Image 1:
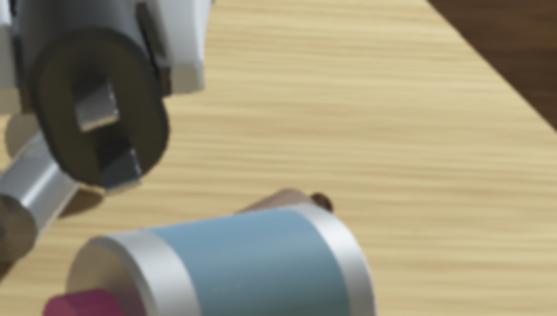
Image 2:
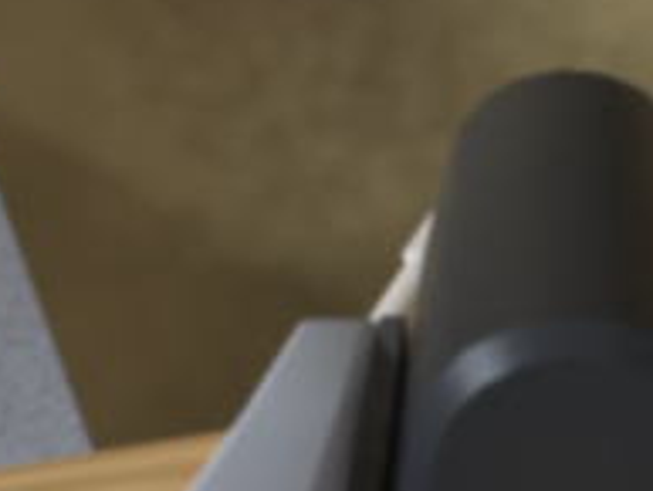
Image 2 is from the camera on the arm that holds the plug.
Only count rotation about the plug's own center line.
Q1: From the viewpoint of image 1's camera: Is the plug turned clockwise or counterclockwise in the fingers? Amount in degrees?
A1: counterclockwise, 14°
